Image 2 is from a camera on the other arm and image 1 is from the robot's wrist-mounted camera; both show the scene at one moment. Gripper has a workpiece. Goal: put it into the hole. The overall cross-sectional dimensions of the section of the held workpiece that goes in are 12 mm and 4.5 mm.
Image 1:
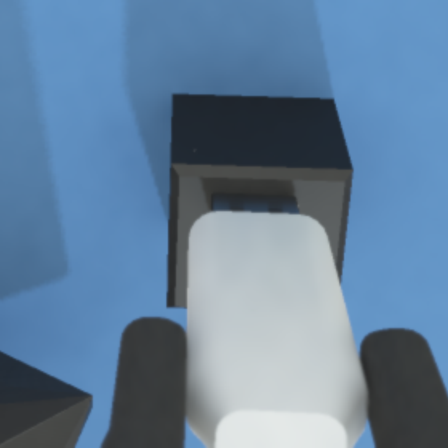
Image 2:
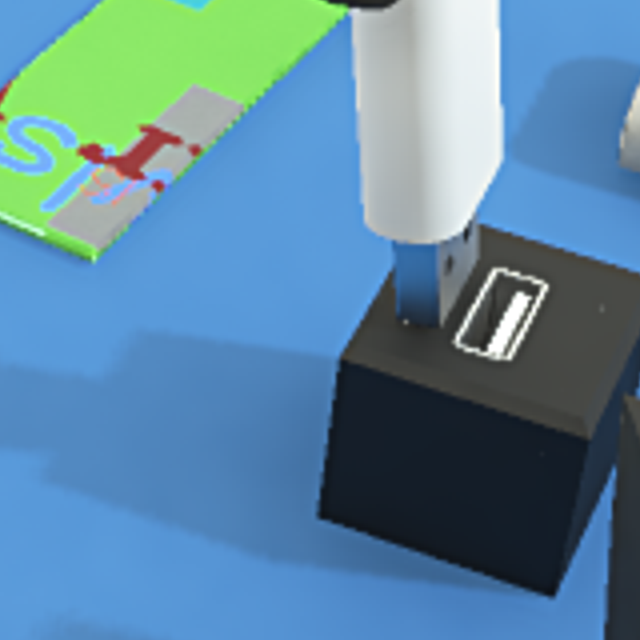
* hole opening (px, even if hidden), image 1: (250, 244)
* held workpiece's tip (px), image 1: (253, 208)
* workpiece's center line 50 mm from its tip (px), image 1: (277, 418)
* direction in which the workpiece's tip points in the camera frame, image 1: [0.05, -0.24, 0.97]
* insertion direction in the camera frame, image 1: [0.03, -0.40, 0.92]
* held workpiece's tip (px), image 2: (438, 290)
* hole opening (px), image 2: (501, 314)
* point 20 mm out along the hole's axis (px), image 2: (531, 151)
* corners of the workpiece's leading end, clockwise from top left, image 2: (436, 251), (479, 258), (440, 331), (396, 322)
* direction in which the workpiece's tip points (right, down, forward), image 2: [0.10, 0.78, 0.61]
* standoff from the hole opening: 1 mm
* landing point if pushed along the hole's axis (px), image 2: (437, 294)
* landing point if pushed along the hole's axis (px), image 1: (252, 206)

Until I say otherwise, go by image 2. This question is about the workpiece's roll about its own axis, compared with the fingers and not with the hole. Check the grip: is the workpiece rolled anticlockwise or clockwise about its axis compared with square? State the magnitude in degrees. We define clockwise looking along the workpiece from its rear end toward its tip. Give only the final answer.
0°

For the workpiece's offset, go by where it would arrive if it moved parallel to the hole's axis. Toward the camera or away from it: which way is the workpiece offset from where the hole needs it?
Away

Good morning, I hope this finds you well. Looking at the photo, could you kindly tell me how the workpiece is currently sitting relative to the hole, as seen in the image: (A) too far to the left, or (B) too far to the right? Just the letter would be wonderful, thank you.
A

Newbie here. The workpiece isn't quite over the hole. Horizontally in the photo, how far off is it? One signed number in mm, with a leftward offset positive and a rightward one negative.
+6 mm

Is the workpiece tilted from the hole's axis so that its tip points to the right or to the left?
right

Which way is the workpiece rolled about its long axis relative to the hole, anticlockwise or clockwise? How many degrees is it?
0°

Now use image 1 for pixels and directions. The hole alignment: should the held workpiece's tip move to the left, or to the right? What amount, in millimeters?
left, 1 mm

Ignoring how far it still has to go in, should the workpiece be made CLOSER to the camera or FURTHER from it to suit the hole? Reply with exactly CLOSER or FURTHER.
FURTHER

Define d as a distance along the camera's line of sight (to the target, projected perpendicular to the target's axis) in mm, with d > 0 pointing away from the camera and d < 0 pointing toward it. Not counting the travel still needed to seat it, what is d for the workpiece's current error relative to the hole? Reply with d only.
-7
